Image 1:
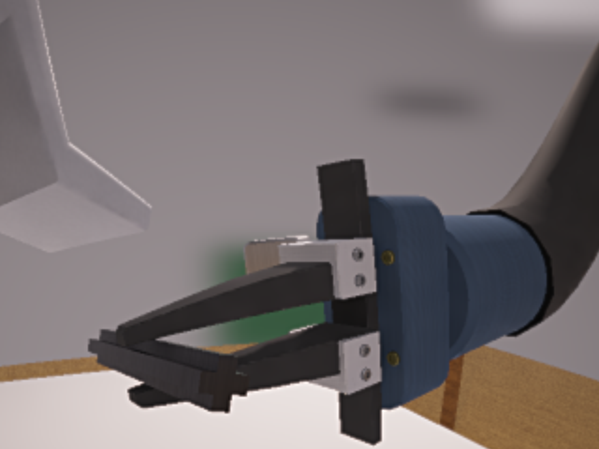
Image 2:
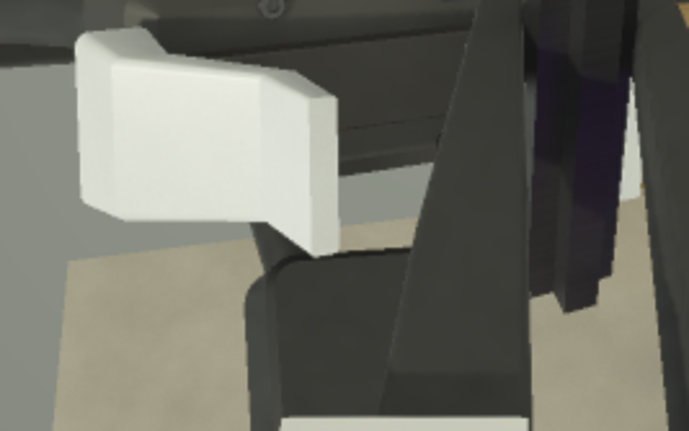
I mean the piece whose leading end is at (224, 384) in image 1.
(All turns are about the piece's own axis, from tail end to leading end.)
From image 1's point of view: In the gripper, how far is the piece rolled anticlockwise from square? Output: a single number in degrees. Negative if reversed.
-20
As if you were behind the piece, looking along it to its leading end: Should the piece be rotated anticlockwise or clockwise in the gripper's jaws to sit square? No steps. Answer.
Clockwise
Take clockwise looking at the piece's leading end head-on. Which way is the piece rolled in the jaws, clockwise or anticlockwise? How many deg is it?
20 deg clockwise
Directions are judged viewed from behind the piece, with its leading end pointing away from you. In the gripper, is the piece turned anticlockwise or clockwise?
Anticlockwise
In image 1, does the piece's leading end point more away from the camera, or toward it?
Toward
